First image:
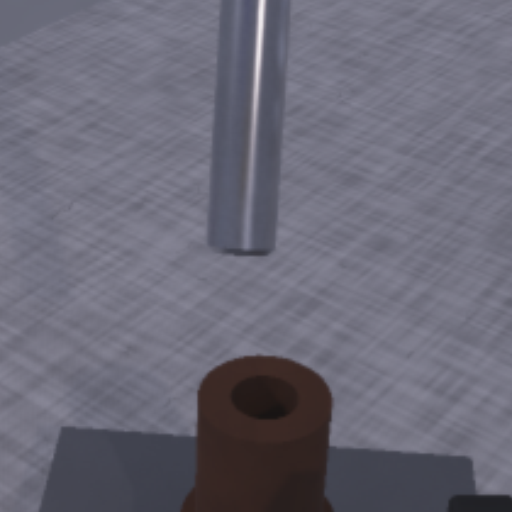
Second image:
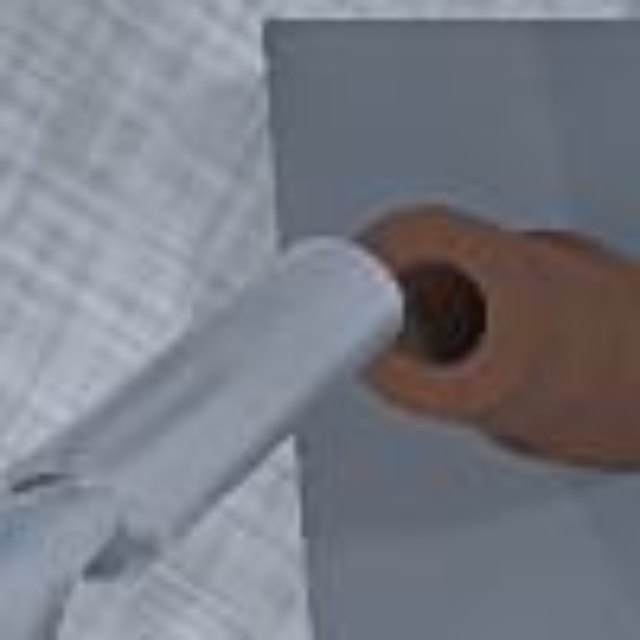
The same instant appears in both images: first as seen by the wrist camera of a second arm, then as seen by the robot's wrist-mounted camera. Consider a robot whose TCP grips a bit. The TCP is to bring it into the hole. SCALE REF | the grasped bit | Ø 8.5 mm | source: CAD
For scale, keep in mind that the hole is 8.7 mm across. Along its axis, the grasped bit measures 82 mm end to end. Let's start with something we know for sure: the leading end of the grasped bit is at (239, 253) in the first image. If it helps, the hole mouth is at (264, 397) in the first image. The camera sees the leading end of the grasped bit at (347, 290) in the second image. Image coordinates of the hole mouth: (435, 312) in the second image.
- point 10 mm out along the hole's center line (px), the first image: (268, 334)
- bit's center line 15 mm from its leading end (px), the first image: (247, 129)
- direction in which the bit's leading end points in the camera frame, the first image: [-0.06, 1.00, 0.03]
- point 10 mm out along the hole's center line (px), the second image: (370, 294)
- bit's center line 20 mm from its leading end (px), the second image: (212, 406)
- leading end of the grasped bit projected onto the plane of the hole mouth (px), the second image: (484, 330)
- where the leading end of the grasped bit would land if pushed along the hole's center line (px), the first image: (234, 388)
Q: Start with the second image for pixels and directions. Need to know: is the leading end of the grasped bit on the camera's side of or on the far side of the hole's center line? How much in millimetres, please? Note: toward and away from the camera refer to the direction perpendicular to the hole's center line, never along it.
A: 4 mm to the camera's side
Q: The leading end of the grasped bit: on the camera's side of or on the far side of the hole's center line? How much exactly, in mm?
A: 4 mm to the camera's side
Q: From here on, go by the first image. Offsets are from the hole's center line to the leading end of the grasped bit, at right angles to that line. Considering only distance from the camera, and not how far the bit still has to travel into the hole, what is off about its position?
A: It is too far from the camera
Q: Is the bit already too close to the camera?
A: No
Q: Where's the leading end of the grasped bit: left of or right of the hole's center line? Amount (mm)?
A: 4 mm left
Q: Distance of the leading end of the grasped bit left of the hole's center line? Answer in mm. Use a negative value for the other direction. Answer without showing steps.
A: 4
